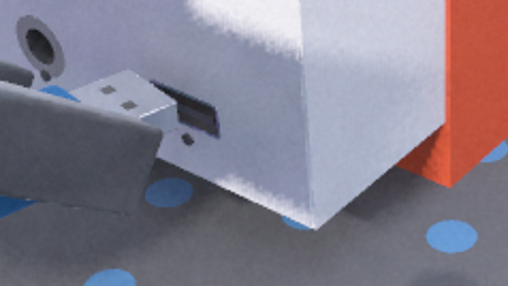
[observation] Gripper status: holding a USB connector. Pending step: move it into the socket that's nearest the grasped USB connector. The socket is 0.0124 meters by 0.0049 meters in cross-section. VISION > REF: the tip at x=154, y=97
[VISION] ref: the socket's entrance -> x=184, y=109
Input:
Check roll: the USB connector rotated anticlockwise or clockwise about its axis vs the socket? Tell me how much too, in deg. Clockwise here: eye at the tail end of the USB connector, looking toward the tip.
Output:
0.0 degrees

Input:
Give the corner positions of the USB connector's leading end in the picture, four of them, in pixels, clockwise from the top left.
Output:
x=129, y=67, x=177, y=101, x=179, y=128, x=131, y=94

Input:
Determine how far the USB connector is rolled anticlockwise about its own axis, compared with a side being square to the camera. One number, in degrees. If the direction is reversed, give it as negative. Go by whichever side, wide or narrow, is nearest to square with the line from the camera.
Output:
-35.2

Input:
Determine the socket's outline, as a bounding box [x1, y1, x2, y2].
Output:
[151, 81, 218, 137]

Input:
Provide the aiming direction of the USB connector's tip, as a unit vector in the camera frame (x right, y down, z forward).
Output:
[0.77, -0.37, 0.52]

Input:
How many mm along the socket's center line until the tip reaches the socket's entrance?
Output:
3.9 mm

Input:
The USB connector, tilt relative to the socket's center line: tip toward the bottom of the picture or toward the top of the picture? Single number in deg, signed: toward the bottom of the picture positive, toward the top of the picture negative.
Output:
10.8

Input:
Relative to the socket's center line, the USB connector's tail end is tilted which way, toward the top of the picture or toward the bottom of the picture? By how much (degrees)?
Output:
10.8 degrees up

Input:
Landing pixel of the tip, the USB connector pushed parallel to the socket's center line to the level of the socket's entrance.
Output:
x=173, y=85

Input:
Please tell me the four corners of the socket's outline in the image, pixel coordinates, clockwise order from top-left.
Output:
x=151, y=81, x=215, y=108, x=218, y=137, x=155, y=109

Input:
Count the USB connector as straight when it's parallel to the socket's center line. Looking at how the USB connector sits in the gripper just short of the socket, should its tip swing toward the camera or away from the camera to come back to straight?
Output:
Its tip should swing 6.5° away from the camera.

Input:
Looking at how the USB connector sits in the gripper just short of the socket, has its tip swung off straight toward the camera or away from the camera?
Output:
Its tip has swung 6.5° toward the camera.

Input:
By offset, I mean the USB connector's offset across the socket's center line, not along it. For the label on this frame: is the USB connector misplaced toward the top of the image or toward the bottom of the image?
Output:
Top

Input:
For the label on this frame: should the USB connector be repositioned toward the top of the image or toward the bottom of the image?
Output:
Bottom

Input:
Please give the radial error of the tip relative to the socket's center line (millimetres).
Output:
3.9

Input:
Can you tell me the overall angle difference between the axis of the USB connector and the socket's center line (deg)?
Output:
12.5
